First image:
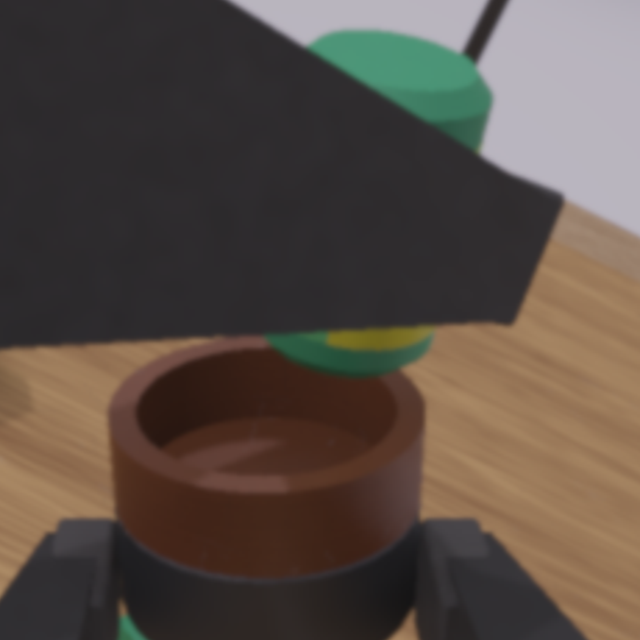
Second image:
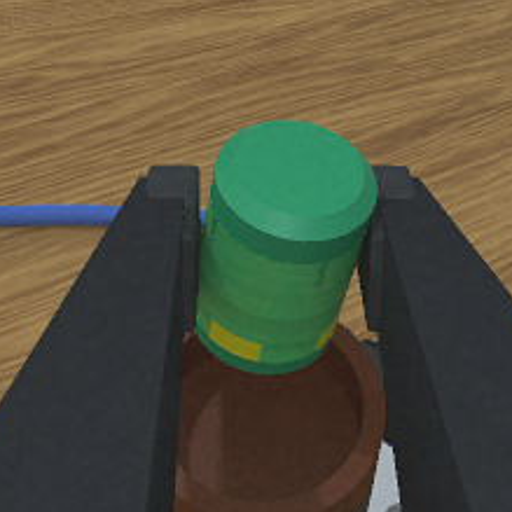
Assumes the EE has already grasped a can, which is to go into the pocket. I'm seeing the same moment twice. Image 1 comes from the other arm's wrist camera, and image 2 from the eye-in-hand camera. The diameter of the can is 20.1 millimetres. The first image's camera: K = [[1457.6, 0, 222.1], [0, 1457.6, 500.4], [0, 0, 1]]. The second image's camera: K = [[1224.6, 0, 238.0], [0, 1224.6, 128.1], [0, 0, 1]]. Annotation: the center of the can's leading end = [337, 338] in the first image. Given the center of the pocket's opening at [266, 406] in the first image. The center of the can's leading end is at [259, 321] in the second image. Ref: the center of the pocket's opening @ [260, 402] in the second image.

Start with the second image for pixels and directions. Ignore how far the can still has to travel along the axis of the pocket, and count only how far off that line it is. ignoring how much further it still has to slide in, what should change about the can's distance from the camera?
make it closer
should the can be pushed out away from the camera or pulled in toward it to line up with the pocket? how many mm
pulled in toward the camera, 9.6 mm
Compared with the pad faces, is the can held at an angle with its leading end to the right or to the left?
left
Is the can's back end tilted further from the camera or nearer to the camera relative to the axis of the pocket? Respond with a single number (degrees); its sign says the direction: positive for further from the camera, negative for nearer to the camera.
6
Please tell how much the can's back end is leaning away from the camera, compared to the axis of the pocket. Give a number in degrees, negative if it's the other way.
6
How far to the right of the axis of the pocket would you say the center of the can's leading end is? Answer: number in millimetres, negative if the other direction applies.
-0.4
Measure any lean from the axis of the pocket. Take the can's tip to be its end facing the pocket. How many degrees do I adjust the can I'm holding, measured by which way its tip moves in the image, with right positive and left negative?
8°
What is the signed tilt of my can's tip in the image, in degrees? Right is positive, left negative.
-8°
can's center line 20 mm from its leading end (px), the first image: [373, 166]
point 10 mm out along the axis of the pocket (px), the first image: [265, 322]
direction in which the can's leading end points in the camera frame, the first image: [-0.14, 0.80, 0.59]
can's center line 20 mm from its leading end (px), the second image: [283, 227]
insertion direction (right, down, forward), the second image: [0.00, 0.64, 0.77]
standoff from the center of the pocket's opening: 5.2 mm
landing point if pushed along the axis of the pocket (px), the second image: [259, 340]
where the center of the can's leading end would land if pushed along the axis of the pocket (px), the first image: [336, 380]
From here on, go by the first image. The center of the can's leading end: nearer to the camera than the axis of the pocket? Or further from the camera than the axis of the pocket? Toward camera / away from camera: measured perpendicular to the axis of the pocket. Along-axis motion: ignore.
further
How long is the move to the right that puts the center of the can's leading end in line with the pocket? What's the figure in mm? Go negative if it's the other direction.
-7.6
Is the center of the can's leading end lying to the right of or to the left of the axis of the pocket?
right
